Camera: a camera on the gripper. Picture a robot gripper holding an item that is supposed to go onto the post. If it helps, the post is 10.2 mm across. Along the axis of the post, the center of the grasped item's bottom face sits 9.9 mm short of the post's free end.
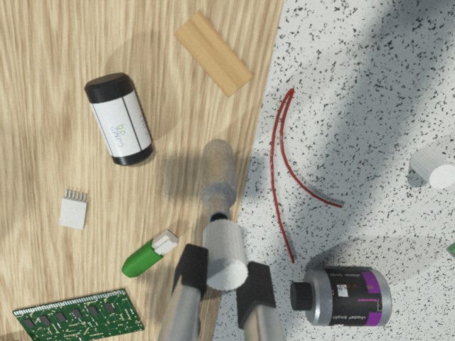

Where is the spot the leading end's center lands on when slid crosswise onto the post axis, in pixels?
(219, 233)
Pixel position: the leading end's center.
(222, 234)
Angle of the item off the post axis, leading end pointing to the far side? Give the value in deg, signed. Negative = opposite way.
-1
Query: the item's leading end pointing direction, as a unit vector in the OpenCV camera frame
[-0.06, -0.47, 0.88]
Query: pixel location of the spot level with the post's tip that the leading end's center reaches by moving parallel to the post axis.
(221, 221)
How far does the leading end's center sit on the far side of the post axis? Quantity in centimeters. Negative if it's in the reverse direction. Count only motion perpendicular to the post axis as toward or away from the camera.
0.09
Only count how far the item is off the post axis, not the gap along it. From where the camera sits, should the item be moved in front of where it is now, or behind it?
in front
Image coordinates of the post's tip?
(219, 220)
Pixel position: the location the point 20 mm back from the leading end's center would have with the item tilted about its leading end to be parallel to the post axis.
(223, 266)
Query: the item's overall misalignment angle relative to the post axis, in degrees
2°
